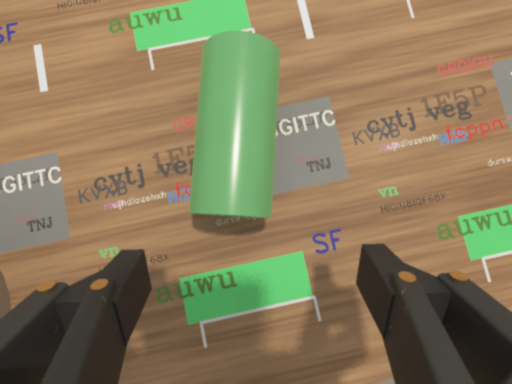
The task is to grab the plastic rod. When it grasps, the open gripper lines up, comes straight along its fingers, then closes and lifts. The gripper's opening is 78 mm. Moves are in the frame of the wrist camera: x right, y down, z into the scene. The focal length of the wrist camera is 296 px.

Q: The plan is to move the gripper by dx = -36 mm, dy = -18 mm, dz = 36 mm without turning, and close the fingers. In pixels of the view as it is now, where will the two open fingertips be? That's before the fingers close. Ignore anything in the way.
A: (100, 214) and (259, 211)

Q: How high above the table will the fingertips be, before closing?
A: 18 mm

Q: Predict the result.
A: A finger hits the plastic rod on the way in.

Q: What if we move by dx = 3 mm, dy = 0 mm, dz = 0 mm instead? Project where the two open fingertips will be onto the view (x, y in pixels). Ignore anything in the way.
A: (157, 270) and (367, 264)

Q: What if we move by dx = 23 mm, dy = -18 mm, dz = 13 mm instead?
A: (214, 217) and (402, 212)
